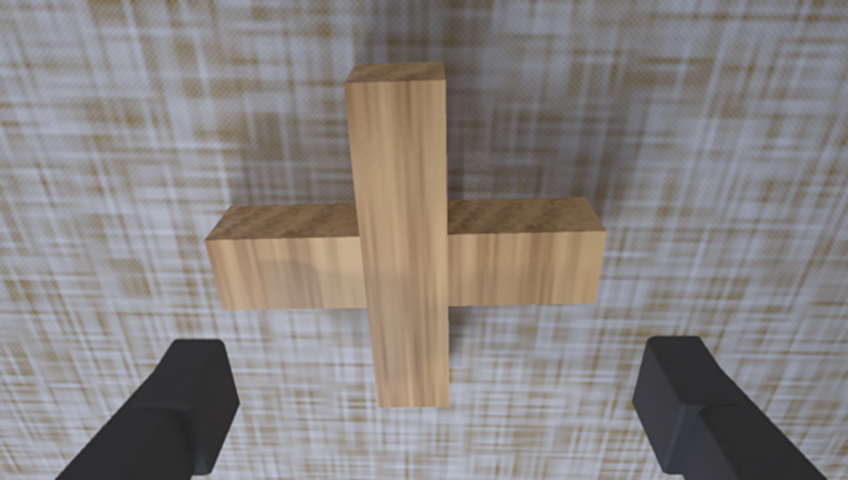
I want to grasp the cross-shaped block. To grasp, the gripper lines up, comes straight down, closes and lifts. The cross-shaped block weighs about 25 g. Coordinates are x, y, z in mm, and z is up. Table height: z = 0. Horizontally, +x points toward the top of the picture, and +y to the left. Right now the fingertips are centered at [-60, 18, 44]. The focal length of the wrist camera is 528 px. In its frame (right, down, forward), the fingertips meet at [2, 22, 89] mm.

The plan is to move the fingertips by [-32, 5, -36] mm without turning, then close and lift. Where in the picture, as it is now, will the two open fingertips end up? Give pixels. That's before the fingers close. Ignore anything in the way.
[282, 365] and [546, 364]

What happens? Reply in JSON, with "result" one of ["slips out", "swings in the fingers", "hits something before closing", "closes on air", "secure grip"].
{"result": "secure grip"}

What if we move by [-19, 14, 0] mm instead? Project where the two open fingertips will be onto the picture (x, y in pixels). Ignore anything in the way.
[178, 449] and [541, 448]
